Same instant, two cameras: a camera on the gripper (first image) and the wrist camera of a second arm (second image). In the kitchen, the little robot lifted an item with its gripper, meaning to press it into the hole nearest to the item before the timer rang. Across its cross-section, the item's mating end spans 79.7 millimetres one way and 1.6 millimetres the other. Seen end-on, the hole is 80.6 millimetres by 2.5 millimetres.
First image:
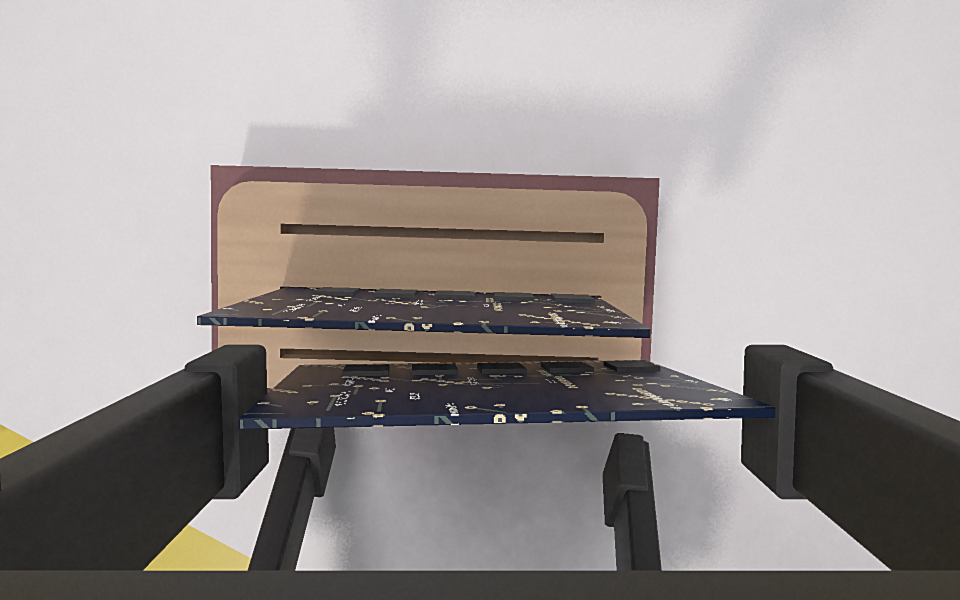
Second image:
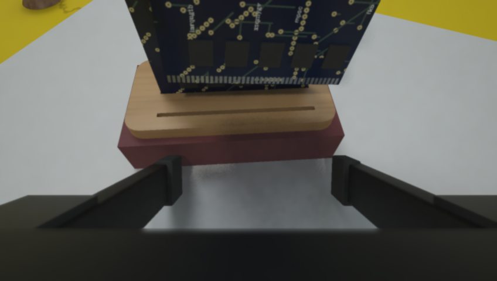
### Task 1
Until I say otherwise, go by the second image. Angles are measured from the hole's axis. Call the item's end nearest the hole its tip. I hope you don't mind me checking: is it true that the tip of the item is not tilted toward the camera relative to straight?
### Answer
No
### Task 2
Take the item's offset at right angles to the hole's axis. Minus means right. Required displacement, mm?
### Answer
9.2 mm
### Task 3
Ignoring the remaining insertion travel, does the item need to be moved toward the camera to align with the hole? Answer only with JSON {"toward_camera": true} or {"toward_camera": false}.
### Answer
{"toward_camera": true}
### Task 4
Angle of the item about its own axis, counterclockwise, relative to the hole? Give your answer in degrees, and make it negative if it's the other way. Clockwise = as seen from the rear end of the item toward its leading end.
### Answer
2
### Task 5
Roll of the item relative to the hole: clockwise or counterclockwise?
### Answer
counterclockwise
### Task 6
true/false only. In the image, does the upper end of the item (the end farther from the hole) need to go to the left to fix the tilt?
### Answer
true
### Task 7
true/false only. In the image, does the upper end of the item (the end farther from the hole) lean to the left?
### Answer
false
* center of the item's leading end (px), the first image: [476, 365]
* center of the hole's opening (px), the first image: [439, 357]
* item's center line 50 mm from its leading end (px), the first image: [504, 401]
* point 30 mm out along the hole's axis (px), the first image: [431, 381]
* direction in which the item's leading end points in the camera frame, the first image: [-0.10, -0.04, 0.99]
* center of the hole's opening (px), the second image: [236, 111]
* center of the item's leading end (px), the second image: [256, 82]
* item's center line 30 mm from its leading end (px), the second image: [266, 18]
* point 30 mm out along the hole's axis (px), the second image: [235, 64]
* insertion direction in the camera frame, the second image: [-0.01, 0.54, 0.84]
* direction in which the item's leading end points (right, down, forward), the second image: [-0.10, 0.60, 0.79]
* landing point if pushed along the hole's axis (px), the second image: [254, 108]
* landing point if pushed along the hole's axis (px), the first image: [476, 352]
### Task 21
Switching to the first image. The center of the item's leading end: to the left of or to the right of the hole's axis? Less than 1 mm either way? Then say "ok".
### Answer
right
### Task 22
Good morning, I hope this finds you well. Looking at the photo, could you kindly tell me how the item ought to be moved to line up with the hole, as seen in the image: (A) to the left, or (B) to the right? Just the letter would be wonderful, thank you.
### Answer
A
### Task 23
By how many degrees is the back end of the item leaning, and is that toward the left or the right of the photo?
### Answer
6°, toward the right.
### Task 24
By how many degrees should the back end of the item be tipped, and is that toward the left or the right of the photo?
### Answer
6°, toward the left.
